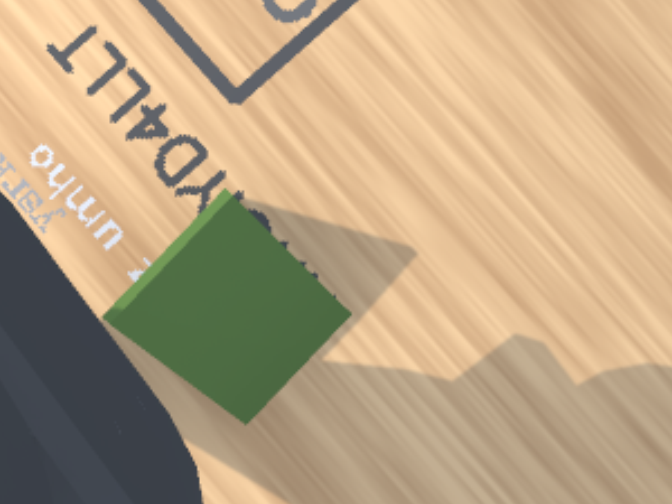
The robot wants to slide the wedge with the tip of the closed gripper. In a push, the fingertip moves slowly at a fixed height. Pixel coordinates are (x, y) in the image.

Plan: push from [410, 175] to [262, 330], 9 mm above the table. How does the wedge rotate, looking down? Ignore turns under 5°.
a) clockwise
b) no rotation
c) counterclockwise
a
